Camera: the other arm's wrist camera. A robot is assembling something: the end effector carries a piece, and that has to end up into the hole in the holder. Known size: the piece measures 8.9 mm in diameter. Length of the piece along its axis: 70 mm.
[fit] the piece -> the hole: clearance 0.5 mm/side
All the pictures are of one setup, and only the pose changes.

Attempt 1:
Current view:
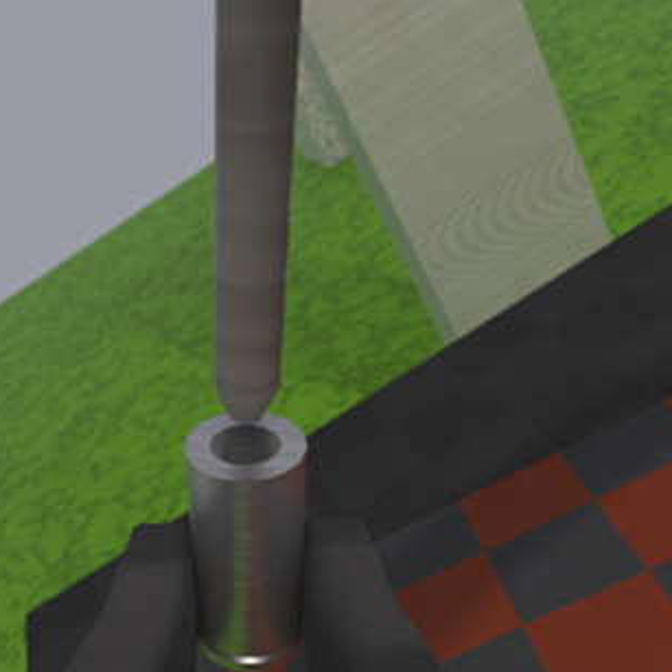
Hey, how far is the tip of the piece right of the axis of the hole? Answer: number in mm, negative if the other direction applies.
0
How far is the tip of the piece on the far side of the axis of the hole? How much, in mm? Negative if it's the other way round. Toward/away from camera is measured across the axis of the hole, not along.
0
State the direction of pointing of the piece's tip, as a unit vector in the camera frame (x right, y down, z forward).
[0.00, 0.80, 0.59]

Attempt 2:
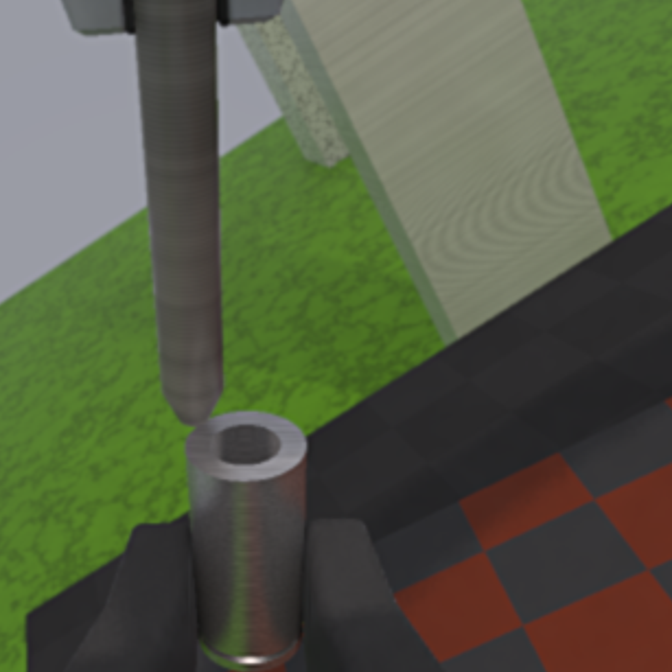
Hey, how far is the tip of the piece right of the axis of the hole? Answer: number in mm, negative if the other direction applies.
-7
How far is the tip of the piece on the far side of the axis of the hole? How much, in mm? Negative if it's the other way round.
7
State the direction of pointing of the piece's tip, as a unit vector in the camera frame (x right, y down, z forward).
[0.03, 0.76, 0.65]

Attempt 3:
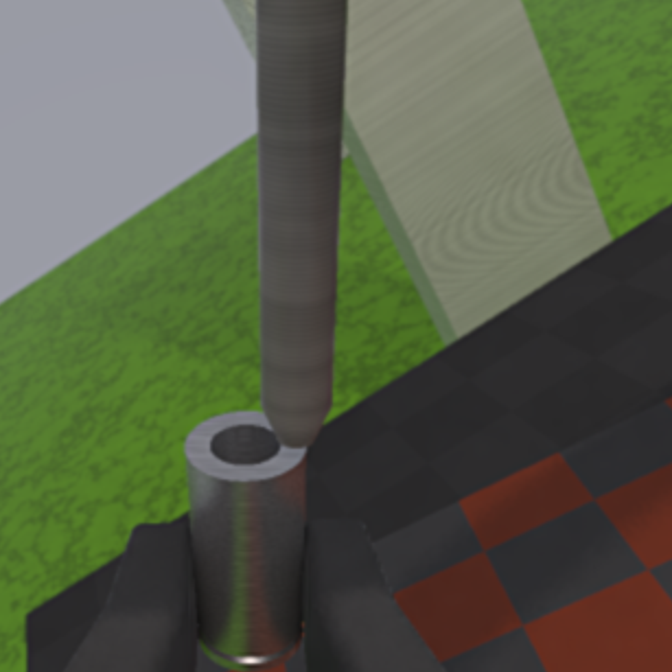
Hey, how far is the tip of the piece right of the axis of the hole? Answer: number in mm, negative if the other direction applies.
7
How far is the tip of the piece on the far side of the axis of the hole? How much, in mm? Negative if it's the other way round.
-7
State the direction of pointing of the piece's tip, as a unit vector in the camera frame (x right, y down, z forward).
[0.05, 0.81, 0.58]

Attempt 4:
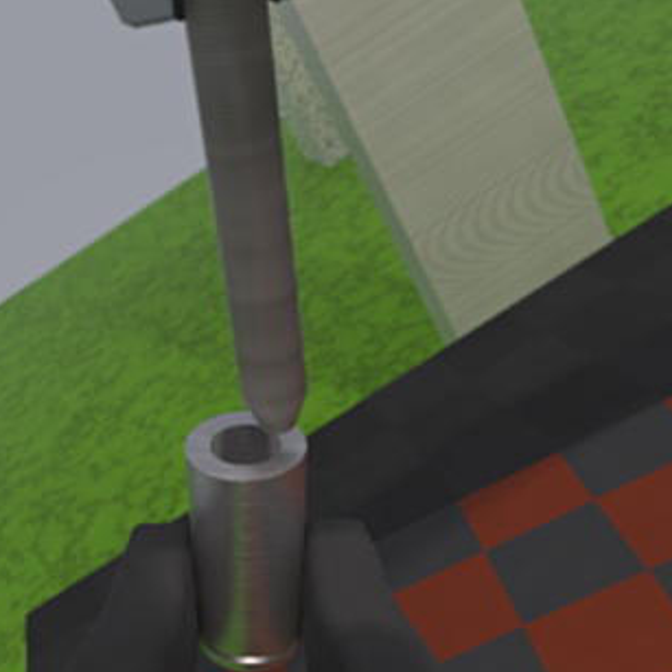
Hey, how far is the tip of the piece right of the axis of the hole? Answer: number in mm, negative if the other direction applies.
5
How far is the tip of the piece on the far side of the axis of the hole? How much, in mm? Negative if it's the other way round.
1
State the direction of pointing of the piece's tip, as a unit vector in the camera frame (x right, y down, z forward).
[0.15, 0.80, 0.58]

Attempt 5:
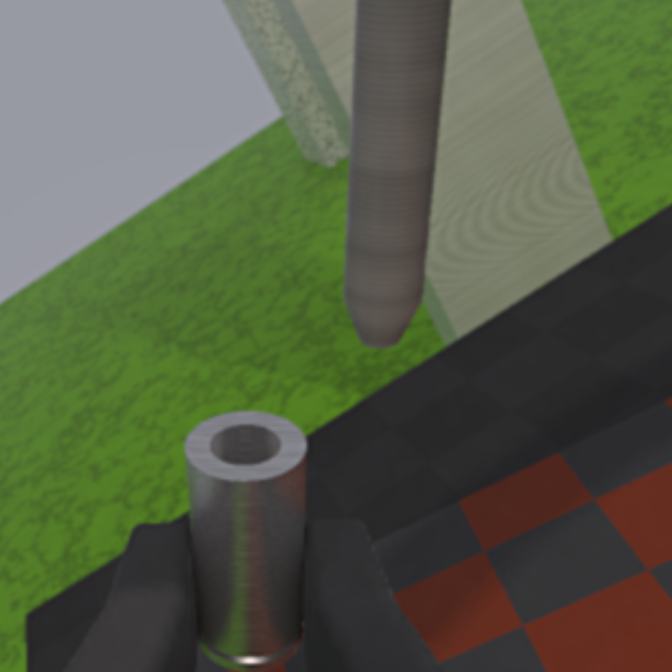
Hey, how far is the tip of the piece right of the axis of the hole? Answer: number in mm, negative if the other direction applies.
17
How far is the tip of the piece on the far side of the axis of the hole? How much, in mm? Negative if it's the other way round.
-7
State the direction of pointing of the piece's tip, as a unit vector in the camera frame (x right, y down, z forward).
[0.05, 0.81, 0.58]

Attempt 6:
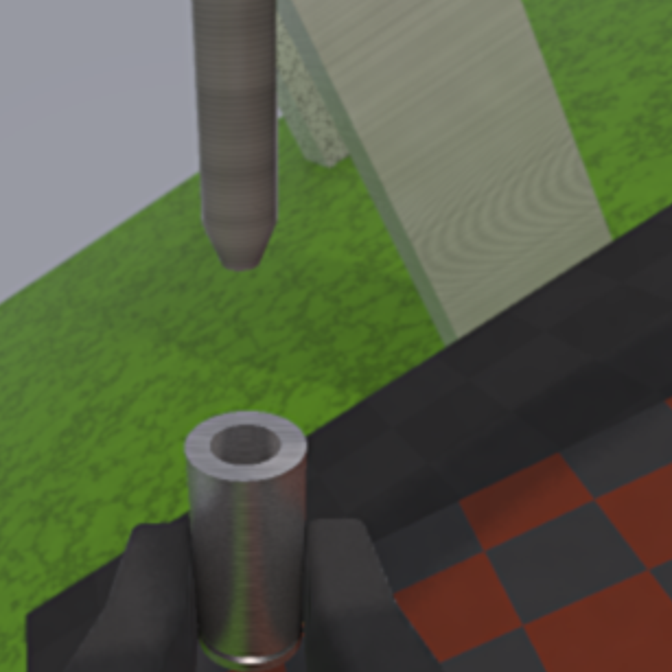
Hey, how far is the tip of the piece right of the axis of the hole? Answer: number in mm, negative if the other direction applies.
0
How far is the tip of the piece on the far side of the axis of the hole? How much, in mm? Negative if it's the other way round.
0
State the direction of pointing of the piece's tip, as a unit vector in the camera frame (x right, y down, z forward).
[0.05, 0.81, 0.58]

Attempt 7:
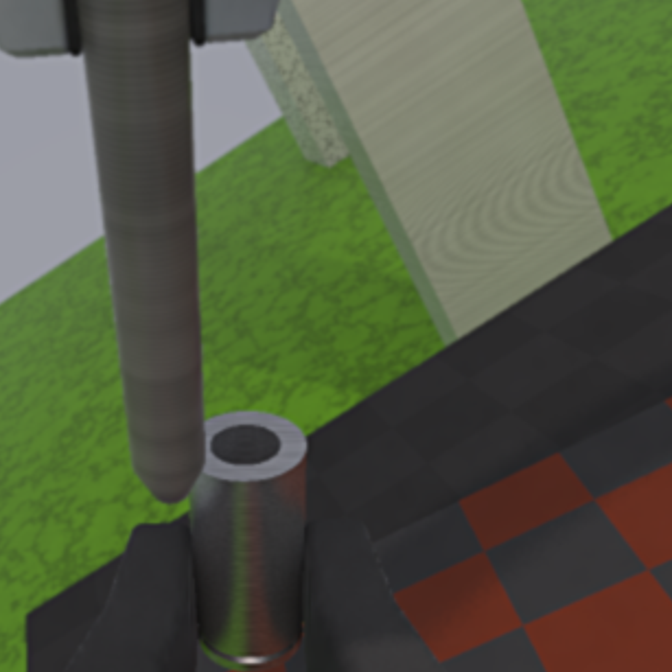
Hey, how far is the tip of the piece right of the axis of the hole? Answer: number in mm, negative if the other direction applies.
-10
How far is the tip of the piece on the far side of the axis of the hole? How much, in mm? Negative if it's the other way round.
-15
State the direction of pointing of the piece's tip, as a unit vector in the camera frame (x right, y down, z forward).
[0.03, 0.71, 0.70]

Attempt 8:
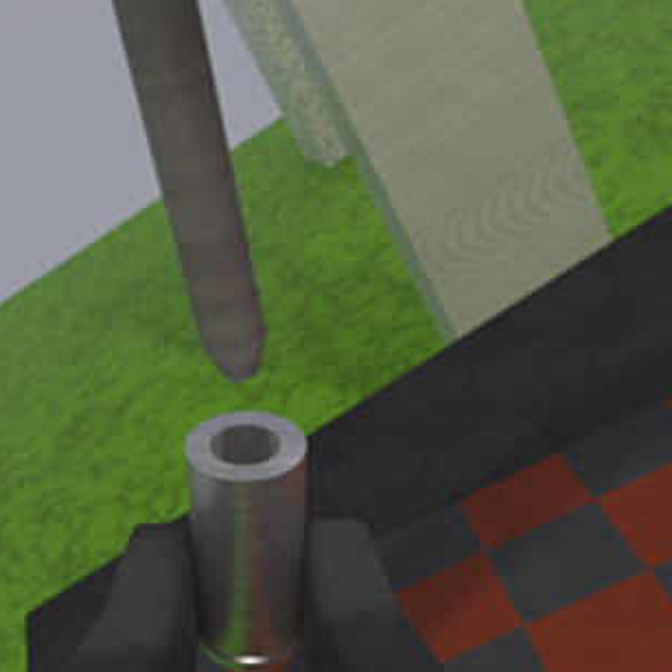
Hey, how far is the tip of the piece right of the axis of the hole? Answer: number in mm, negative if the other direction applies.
0
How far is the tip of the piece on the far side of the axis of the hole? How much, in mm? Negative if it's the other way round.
2
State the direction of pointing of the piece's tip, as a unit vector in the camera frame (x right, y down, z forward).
[0.22, 0.79, 0.58]
